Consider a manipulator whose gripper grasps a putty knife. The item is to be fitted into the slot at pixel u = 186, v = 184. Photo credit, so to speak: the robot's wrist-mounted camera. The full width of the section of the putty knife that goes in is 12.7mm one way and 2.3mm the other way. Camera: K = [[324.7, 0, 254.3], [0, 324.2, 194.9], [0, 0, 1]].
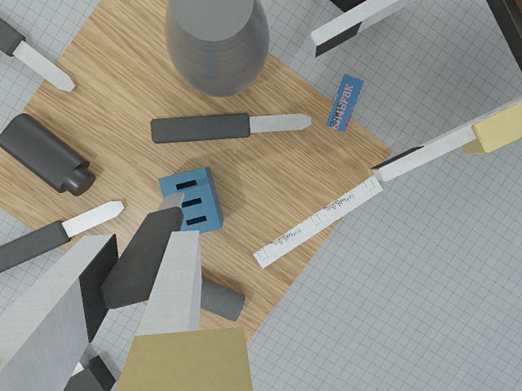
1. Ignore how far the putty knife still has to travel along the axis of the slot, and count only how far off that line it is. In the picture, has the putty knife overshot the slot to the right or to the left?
It has overshot to the left.

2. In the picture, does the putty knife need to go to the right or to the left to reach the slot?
It needs to go to the right.

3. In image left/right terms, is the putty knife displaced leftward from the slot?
Yes

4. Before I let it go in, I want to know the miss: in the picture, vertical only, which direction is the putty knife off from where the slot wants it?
Down

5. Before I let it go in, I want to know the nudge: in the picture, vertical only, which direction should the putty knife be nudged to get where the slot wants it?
Up

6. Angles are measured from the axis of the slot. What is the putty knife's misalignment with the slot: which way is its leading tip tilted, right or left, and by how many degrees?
Left, 4.2 degrees

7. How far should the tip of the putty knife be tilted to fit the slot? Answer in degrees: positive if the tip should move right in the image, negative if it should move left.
+4.2°

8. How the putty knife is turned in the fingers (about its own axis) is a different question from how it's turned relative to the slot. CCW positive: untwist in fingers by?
-12.3°

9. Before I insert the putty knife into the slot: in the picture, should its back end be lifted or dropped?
Lifted

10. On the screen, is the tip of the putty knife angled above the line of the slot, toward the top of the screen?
Yes
